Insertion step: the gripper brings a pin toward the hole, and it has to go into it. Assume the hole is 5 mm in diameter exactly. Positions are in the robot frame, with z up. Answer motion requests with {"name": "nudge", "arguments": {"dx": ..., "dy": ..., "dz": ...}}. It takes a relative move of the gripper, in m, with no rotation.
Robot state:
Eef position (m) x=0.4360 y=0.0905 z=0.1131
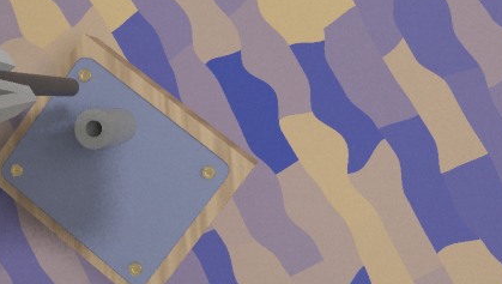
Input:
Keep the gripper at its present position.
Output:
{"name": "nudge", "arguments": {"dx": 0.0000, "dy": 0.0000, "dz": 0.0000}}
